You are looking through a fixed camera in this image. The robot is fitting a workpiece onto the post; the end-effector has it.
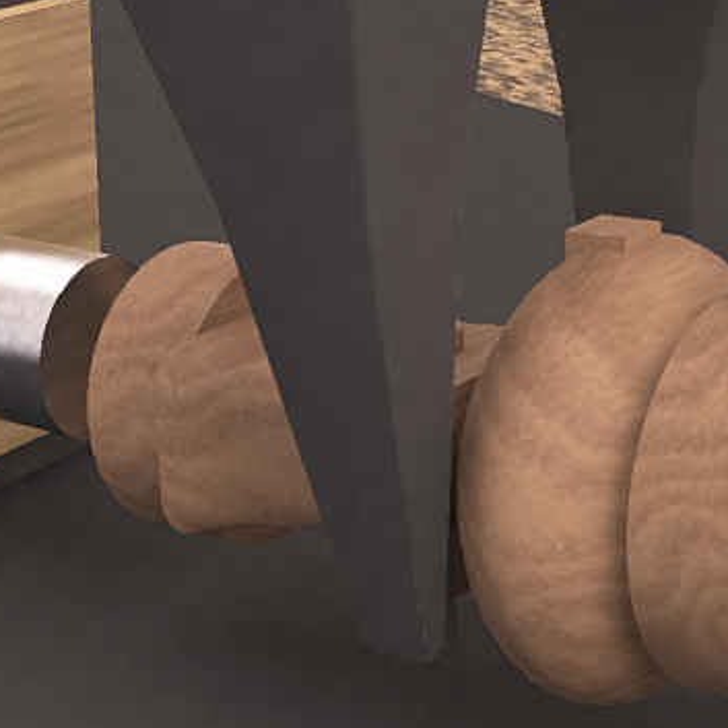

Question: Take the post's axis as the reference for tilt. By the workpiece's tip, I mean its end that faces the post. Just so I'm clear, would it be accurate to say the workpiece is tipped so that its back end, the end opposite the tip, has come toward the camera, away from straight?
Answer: Yes
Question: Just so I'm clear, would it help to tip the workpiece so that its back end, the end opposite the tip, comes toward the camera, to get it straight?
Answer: No
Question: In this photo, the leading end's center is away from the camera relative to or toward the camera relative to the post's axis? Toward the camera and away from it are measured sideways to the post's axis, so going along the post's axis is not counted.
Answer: Away
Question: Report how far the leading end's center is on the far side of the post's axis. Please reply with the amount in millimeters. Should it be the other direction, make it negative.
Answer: 4
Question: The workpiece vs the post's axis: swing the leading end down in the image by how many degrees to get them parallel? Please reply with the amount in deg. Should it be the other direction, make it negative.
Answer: -1
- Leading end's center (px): [185, 382]
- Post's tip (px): [100, 348]
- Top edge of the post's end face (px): [121, 257]
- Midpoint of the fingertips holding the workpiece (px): [533, 575]
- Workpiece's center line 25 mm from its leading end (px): [366, 416]
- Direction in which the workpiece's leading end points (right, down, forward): [-0.79, -0.11, 0.61]
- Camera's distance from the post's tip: 25.9 cm
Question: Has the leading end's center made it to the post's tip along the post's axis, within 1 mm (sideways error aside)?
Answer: No
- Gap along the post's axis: 9 mm
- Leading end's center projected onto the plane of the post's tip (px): [119, 367]
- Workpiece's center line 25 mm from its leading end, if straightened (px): [376, 424]
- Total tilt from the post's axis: 5 degrees
